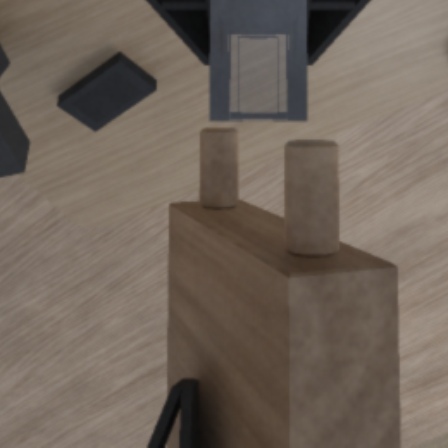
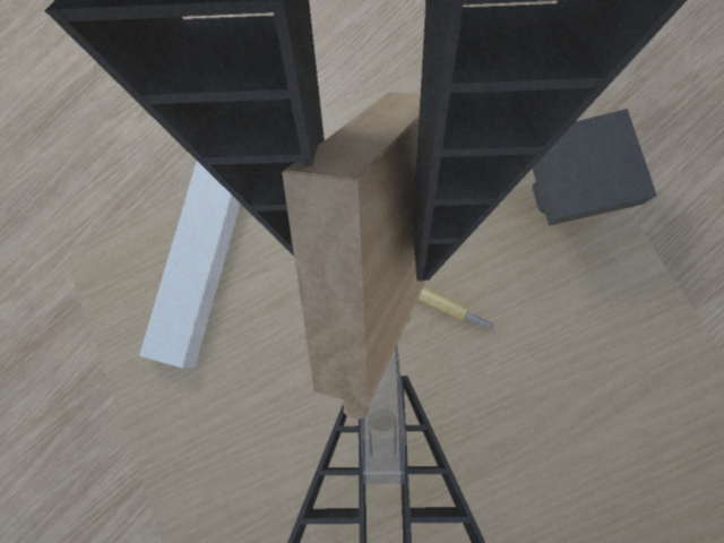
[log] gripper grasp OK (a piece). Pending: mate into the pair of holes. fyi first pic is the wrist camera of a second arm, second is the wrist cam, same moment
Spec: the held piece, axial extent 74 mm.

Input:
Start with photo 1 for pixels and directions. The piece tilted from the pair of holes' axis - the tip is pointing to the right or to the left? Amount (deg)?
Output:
0°
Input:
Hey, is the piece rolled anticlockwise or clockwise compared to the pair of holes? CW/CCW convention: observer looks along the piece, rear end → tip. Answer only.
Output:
Clockwise
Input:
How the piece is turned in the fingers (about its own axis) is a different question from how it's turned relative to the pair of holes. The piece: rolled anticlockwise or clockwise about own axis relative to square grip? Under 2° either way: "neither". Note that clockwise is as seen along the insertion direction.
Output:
Clockwise
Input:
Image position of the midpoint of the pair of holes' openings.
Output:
(258,115)
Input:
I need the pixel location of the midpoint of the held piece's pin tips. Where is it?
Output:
(257,133)
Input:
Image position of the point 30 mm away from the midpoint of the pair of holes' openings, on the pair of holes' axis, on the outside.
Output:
(258,306)
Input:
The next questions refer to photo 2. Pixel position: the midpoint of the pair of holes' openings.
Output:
(380,366)
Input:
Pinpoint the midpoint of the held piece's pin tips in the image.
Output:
(380,360)
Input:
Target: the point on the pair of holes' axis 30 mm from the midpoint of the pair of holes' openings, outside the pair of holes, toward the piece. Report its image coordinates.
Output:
(379,291)
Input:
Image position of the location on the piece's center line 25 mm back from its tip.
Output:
(379,297)
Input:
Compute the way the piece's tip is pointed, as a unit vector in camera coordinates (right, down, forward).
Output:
[0.04, 0.82, 0.57]
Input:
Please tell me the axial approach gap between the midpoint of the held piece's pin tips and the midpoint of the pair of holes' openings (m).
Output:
0.0028
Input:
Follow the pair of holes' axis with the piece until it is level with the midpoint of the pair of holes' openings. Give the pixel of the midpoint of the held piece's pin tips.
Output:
(380,366)
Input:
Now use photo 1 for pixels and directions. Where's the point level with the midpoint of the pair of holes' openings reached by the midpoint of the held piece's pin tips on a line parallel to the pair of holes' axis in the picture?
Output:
(257,115)
